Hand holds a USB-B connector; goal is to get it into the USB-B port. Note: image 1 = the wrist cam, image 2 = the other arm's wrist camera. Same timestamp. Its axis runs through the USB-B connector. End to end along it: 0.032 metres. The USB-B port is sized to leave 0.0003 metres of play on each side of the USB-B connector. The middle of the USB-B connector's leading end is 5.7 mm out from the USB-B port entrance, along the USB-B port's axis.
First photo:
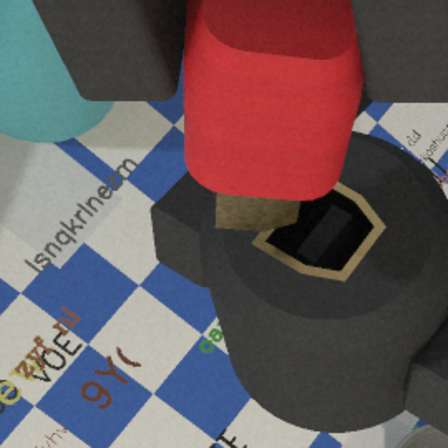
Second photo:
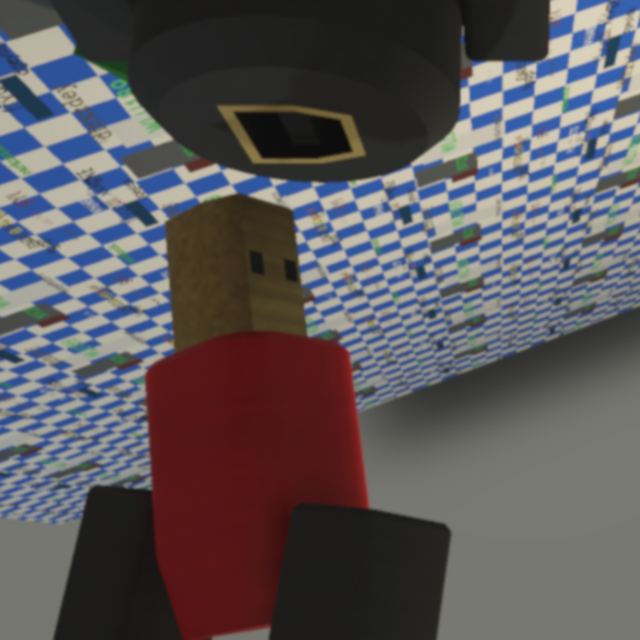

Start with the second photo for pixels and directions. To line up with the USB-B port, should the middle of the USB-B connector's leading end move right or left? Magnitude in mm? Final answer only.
Right, 4 mm
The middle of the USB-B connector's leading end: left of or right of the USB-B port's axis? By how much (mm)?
Left, 4 mm
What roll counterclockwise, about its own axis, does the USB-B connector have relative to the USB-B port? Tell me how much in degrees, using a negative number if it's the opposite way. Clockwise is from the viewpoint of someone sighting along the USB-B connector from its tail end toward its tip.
33
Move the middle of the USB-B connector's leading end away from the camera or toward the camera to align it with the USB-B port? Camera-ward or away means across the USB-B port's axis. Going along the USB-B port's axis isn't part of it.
Toward
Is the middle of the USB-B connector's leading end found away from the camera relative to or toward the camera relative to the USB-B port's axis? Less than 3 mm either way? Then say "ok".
Away
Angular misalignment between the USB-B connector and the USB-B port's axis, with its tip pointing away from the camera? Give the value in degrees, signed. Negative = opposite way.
3
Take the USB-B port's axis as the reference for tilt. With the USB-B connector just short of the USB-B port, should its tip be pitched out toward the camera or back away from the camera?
Out toward the camera
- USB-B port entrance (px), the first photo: (324, 229)
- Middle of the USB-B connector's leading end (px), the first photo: (257, 192)
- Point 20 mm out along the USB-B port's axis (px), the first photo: (313, 109)
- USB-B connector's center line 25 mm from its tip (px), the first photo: (275, 44)
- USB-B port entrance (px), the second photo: (297, 135)
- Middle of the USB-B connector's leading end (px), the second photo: (235, 214)
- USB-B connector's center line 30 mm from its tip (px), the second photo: (272, 595)
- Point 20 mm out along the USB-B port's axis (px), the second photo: (280, 382)
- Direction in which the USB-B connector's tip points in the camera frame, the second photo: [-0.17, -0.94, 0.28]
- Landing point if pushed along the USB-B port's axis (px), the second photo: (240, 150)
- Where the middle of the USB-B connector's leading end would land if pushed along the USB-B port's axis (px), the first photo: (262, 223)
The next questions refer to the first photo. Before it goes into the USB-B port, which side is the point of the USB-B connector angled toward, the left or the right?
It's angled toward the left.
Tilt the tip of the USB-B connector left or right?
Right
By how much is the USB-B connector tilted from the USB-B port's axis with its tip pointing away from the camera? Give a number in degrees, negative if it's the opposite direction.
6
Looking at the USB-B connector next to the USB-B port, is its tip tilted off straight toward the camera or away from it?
Its tip is tilted off away from the camera.
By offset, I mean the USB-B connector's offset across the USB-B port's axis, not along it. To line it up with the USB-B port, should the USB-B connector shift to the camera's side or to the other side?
the camera's side
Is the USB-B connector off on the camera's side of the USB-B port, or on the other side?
the other side
